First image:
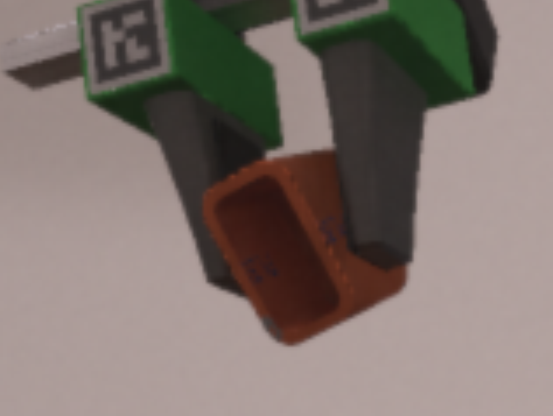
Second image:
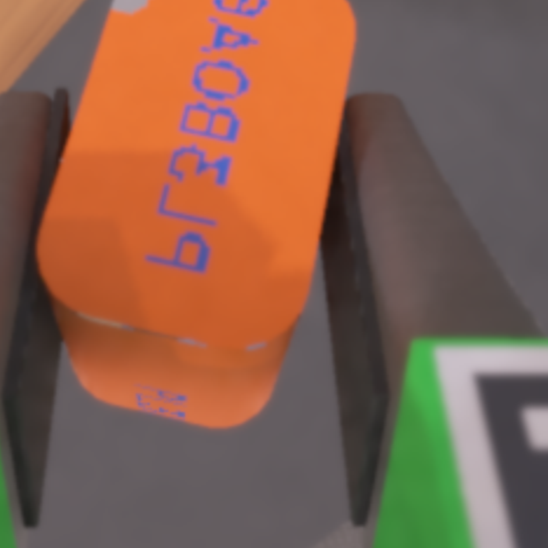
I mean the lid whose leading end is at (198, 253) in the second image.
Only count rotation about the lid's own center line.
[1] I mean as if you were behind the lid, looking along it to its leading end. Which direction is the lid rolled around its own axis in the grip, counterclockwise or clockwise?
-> Clockwise
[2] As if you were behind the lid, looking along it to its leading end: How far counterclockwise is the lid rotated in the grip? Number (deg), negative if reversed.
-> -13
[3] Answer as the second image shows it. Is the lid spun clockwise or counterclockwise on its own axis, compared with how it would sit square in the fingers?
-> Clockwise
